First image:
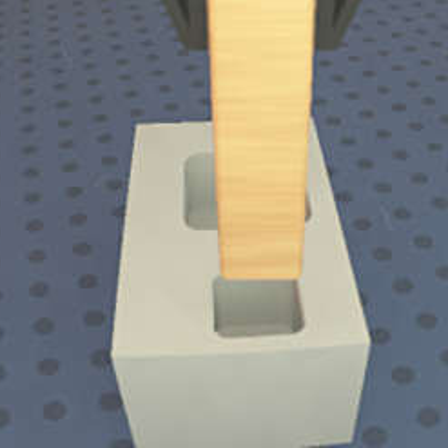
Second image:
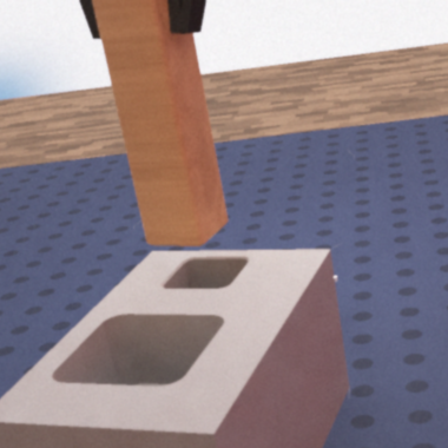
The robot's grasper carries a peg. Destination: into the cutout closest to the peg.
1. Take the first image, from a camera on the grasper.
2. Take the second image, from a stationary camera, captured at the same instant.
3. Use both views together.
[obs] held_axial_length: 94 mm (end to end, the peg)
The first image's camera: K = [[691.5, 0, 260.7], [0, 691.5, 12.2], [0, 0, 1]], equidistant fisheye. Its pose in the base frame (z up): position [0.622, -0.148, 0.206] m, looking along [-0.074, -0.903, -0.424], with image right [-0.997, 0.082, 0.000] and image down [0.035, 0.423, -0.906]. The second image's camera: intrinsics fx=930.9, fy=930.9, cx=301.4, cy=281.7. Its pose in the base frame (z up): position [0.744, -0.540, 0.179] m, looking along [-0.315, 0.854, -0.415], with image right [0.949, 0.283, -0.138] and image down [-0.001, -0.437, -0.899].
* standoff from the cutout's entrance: 16 mm
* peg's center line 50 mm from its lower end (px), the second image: [158, 84]
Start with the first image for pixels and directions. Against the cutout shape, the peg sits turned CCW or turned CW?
CW
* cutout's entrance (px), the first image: [256, 301]
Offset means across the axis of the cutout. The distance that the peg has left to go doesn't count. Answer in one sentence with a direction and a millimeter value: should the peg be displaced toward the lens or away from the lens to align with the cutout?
It should be displaced 4 mm toward the lens.
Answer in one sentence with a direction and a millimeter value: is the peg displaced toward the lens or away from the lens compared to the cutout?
It is displaced 4 mm away from the lens.
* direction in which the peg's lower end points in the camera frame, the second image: [0.14, 0.90, 0.41]
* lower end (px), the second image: [188, 234]
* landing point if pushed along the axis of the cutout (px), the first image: [261, 291]
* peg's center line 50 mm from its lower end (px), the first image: [261, 97]
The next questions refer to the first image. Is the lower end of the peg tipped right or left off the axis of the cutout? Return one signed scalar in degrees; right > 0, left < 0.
0.0
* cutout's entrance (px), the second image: [205, 272]
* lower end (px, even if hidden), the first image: [261, 253]
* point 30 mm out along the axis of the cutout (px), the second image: [189, 189]
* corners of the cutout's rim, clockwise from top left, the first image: [211, 273], [294, 268], [305, 331], [214, 337]
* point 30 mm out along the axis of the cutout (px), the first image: [256, 224]
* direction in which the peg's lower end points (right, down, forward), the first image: [0.00, 0.91, 0.42]
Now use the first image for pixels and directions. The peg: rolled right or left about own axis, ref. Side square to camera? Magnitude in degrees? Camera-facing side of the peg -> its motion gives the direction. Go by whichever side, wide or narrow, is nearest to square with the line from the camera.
0.0°
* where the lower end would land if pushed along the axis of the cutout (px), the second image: [197, 277]
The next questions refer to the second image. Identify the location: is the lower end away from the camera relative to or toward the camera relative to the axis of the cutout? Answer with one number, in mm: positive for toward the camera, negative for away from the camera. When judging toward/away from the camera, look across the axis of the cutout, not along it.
3
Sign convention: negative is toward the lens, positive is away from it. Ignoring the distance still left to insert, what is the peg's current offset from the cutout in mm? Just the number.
-3
